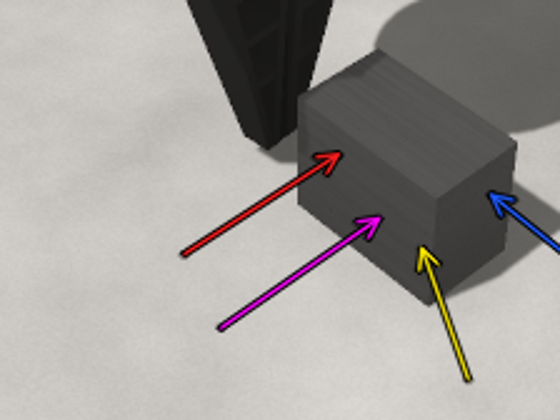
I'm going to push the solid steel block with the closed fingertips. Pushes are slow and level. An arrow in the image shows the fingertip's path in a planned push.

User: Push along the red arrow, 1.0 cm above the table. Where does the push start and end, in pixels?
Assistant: From (183, 254) to (338, 154)

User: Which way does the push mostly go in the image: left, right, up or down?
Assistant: right

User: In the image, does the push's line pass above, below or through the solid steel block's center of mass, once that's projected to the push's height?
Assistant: Above it

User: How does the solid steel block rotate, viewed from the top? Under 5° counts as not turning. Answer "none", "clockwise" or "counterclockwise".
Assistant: clockwise
